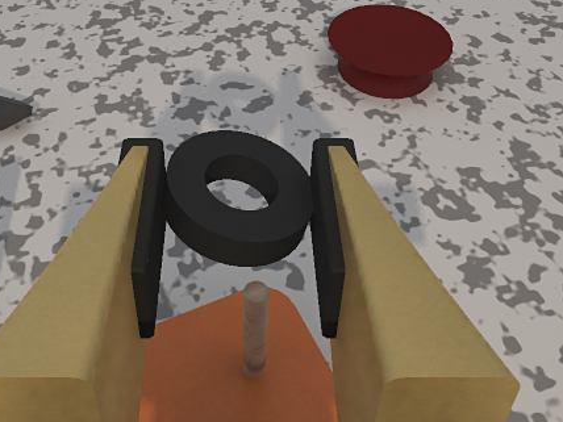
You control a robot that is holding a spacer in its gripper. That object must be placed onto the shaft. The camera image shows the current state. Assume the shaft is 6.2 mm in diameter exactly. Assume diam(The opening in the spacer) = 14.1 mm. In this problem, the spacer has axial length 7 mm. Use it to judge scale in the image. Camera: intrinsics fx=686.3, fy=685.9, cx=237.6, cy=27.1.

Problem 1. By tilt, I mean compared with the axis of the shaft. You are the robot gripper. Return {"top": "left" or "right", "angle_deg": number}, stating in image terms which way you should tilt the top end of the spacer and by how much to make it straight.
{"top": "left", "angle_deg": 13}
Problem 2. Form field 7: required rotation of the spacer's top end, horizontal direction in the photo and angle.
Left, 13°
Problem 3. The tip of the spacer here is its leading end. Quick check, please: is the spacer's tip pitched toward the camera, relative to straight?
Yes
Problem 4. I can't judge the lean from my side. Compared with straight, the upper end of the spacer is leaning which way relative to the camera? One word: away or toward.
away
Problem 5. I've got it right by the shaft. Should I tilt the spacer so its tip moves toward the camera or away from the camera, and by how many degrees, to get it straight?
Tip away from the camera, 3°
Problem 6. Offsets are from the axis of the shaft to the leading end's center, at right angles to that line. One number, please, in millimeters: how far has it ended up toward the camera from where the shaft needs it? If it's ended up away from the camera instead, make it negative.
+14.2 mm
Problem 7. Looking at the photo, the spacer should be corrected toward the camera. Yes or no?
No
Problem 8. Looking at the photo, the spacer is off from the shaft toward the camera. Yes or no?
Yes
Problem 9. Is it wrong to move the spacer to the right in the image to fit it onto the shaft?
No
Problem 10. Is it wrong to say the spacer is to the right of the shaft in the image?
Yes
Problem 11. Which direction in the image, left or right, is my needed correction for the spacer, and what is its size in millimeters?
Right, 5.0 mm
